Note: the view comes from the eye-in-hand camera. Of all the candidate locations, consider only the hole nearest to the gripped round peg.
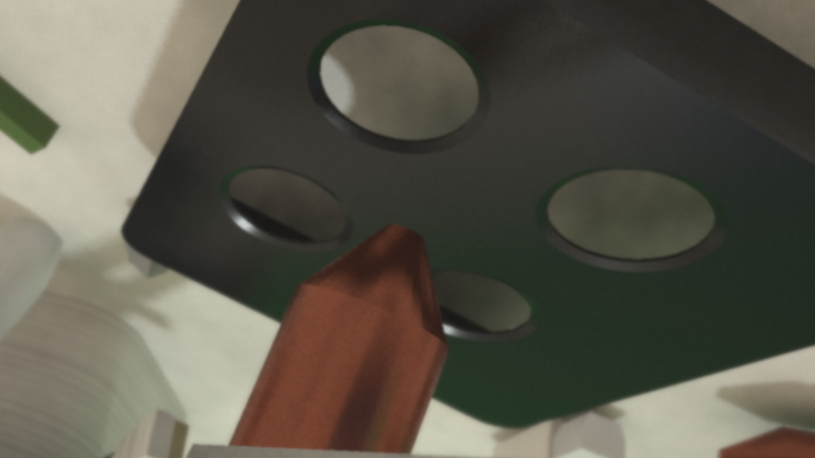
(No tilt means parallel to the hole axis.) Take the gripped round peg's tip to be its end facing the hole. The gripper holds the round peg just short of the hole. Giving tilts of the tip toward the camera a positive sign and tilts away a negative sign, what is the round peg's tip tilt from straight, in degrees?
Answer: +17°

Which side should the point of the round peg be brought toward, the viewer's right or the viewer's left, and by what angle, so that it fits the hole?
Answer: The viewer's left, 6°

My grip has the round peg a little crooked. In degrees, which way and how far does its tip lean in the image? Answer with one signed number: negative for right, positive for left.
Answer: -6°

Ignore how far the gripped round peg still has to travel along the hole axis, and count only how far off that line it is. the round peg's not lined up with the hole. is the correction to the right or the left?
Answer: to the left

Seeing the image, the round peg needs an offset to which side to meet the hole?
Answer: The left

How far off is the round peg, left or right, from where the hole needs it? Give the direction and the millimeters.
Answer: 8 mm right

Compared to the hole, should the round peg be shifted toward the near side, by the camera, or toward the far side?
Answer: Toward the near side, 10 mm.

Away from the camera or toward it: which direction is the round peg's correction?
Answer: Toward the camera.

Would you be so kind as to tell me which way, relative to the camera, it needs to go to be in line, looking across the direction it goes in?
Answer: Toward the camera
